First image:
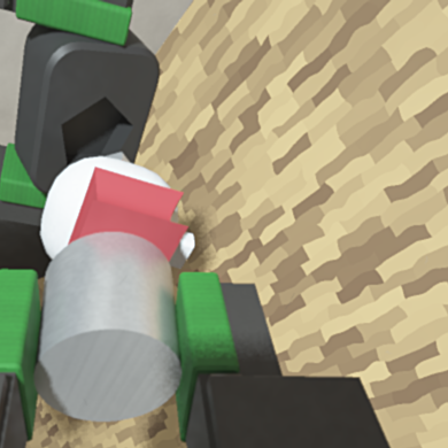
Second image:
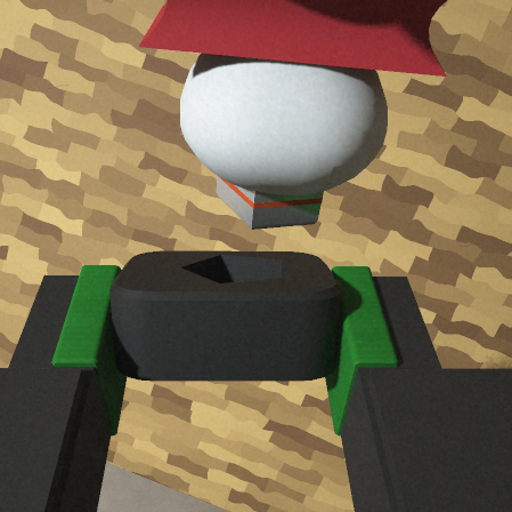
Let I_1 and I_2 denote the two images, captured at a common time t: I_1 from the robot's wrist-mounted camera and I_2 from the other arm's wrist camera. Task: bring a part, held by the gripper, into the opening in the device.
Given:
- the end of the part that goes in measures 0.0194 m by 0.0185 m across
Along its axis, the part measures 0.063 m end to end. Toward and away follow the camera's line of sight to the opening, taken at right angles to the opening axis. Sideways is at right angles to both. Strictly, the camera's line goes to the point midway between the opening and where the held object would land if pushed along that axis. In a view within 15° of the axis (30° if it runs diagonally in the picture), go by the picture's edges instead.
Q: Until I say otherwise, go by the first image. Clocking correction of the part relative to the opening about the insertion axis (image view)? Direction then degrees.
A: CCW 4 deg

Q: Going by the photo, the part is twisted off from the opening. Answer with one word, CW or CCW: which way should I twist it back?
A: CCW

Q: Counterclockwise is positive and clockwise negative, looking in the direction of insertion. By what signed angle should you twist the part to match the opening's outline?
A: +4°

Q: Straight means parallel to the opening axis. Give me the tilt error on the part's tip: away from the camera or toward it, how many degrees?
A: Away from the camera, 14°

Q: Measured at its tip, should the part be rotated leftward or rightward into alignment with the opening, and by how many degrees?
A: Leftward, 19°

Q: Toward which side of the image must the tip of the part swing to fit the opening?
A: Left

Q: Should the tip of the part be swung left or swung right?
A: It should be swung left.

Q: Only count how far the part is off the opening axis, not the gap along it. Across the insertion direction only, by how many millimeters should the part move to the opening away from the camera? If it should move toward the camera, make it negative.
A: -4.4 mm

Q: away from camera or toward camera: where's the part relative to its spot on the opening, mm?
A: away from camera, 4.4 mm

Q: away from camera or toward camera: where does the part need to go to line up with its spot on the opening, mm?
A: toward camera, 4.4 mm

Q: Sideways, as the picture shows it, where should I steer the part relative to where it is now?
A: Further right

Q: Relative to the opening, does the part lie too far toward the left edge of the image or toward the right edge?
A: It lies too far toward the left edge.
